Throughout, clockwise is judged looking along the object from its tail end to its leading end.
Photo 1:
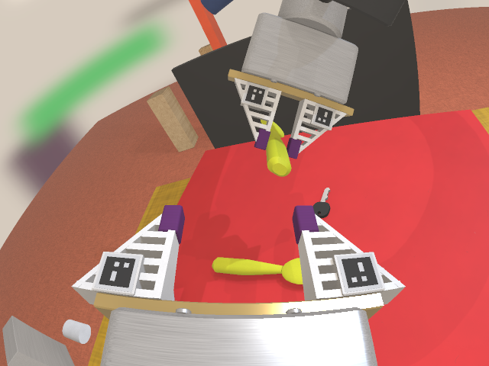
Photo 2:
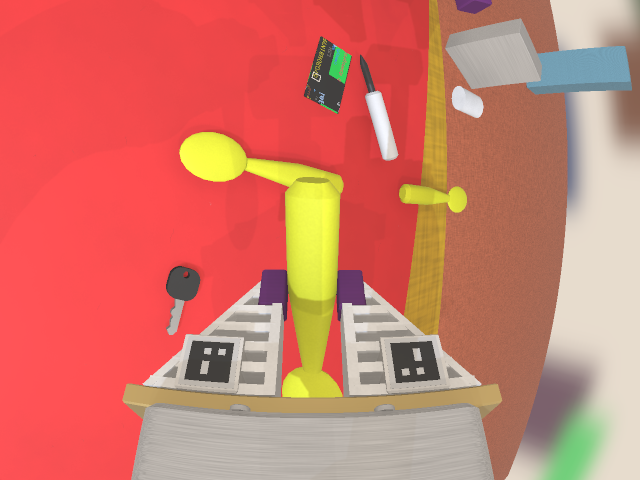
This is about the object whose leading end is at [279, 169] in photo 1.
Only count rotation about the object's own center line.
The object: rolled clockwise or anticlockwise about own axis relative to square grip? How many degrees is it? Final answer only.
16 degrees anticlockwise
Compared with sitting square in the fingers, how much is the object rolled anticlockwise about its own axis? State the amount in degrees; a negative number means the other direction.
16
